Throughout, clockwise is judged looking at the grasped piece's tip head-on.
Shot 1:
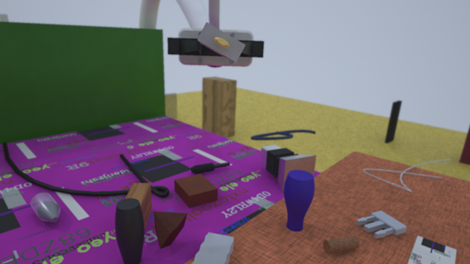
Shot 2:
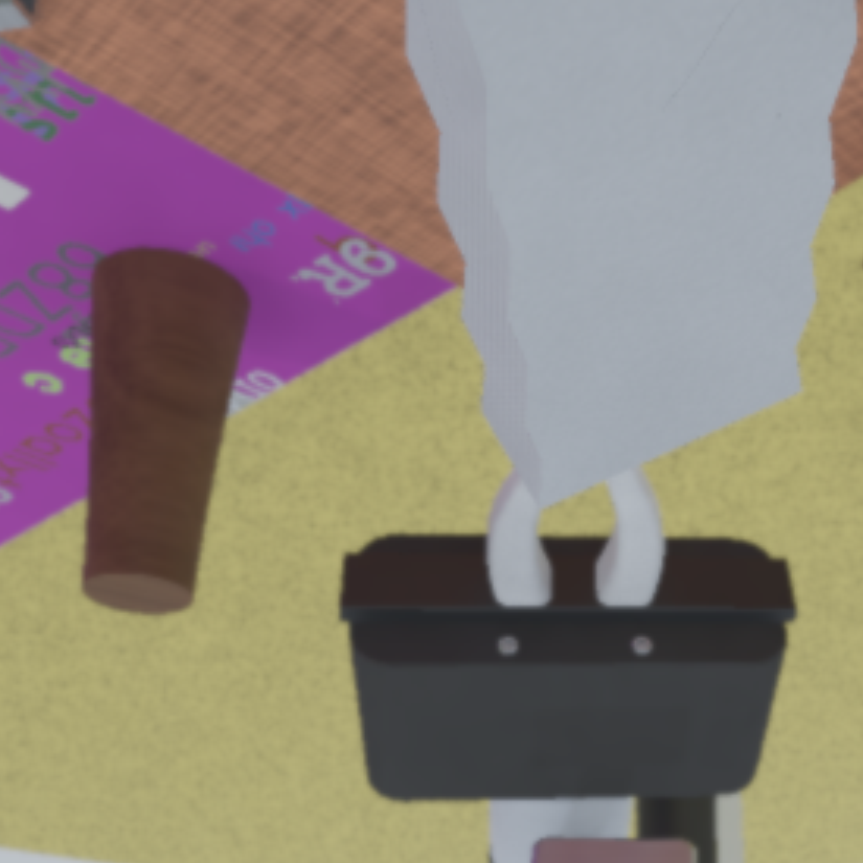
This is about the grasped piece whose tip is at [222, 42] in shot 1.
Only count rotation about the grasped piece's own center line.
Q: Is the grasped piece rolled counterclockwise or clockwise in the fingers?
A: Clockwise

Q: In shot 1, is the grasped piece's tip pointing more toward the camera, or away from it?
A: Toward

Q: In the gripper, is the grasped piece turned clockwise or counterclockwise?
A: Clockwise
